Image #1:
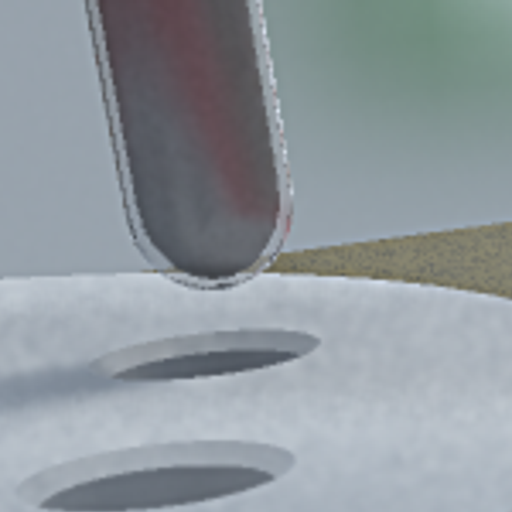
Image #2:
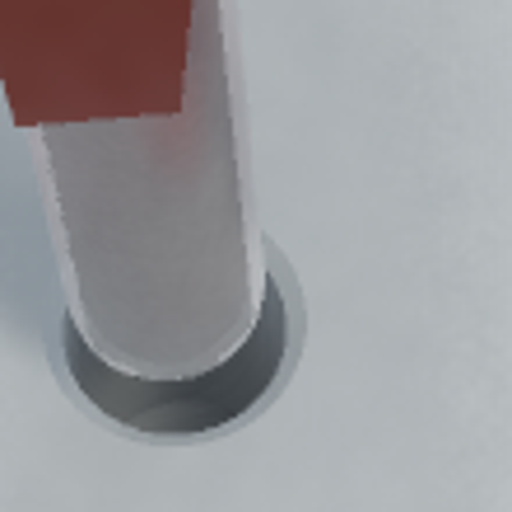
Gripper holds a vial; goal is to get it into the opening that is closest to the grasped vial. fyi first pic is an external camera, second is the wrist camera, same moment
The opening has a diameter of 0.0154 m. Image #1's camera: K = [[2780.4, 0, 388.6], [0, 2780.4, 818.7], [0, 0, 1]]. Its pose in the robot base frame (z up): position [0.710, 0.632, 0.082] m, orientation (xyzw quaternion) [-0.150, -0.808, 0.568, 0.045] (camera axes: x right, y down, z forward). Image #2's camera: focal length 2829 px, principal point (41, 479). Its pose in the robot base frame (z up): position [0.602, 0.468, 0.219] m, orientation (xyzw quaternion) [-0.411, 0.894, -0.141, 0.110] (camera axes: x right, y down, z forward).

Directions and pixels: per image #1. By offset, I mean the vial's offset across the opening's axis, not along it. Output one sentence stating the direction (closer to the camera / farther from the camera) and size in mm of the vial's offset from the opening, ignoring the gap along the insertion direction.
The vial is 1 mm closer to the camera.
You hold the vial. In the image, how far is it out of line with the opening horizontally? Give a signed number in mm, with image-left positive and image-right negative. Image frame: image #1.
-2 mm
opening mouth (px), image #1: (204, 354)
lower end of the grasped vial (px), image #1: (224, 286)
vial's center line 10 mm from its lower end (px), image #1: (200, 154)
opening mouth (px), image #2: (173, 321)
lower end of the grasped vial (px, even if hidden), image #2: (172, 324)
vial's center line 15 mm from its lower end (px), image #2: (153, 216)
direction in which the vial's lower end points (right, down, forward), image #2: [0.12, 0.39, 0.91]
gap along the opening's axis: 5 mm
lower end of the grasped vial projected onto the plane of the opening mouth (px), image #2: (174, 354)
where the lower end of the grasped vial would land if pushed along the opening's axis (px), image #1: (232, 353)
